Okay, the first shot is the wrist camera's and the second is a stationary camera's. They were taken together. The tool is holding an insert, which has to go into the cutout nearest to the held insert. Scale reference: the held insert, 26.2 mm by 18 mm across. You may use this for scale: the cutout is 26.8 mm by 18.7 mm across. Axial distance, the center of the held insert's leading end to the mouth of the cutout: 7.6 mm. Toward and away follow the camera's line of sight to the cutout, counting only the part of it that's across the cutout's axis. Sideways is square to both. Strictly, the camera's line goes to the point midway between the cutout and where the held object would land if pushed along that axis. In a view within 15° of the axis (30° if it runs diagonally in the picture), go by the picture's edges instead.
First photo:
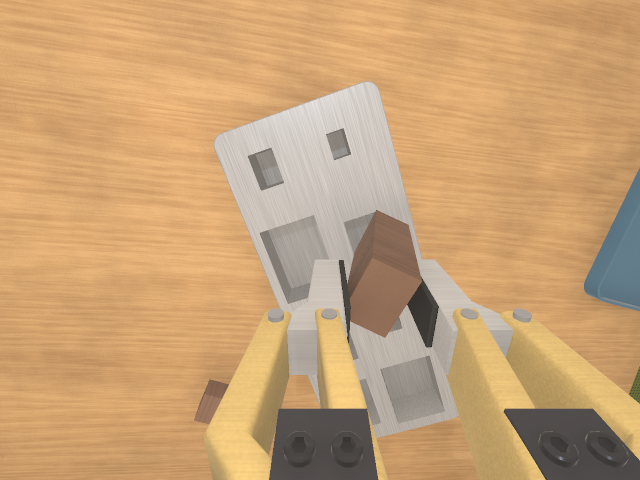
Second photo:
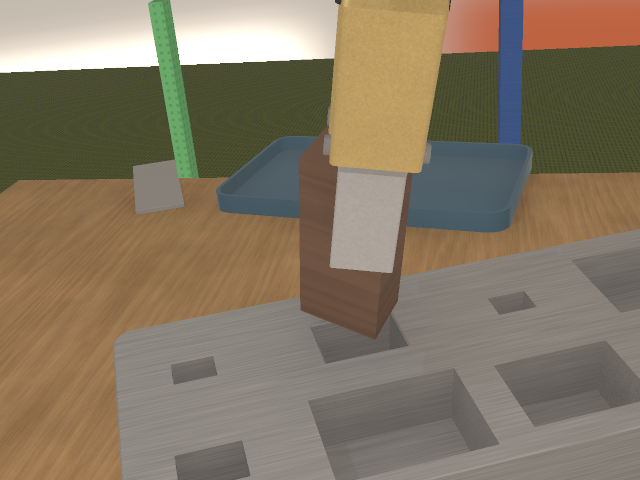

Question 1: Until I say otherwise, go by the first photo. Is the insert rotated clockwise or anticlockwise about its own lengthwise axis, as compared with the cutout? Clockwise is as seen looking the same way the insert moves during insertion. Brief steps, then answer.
Across its tip, its midline runs from (365, 231) to (396, 246)
Matched to the cutout, that would run from (364, 242) to (397, 234)
So it's rolled about 42° clockwise
=> clockwise
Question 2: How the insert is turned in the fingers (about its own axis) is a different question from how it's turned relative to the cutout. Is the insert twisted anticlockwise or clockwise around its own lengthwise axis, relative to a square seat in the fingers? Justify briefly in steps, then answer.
Across its tip, its midline runs from (365, 231) to (396, 246)
Square in the fingers, that would run from (363, 237) to (398, 239)
So it's rolled about 23° clockwise
=> clockwise
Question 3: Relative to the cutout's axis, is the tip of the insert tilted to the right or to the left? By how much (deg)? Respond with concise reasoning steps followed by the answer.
Tip at (380, 238)
50 mm back along its center line: (379, 284)
If it were straight, that would be at (405, 276)
The difference has a component of 26.5 px to the left
At about 2.68 px/mm, that's 26.5 / 2.68 = 9.9 mm
Its back end leans asin(9.9 / 50) = 11° that way, so its tip points to the right
=> right, 11 degrees
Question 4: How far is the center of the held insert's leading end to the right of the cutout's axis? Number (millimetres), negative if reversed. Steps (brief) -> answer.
Tip at (380, 238), cutout at (367, 240)
Gap along the axis ≈ 7.6 mm
Pushed straight in, it lands at (378, 234)
Its miss has a component of 11.6 px to the right
Scale that way ≈ 1.84 px/mm
Offset = 11.6 / 1.84 = 6.3 mm
=> 6.3
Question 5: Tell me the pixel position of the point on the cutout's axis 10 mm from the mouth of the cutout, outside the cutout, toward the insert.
(370, 245)
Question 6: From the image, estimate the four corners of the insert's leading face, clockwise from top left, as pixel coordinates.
(376, 209), (408, 224), (384, 266), (354, 251)
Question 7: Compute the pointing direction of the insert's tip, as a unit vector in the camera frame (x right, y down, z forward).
[0.19, -0.35, 0.92]
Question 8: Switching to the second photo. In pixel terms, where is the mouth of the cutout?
(358, 335)
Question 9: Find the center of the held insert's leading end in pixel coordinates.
(349, 305)
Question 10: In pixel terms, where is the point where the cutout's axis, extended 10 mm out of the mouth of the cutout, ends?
(358, 310)
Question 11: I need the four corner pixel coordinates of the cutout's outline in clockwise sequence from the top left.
(311, 325), (389, 309), (408, 344), (326, 362)
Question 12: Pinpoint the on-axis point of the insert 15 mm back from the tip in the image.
(351, 273)
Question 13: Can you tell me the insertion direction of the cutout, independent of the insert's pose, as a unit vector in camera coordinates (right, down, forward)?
[0.05, 0.84, 0.55]
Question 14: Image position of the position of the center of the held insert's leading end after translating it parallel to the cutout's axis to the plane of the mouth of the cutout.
(350, 324)
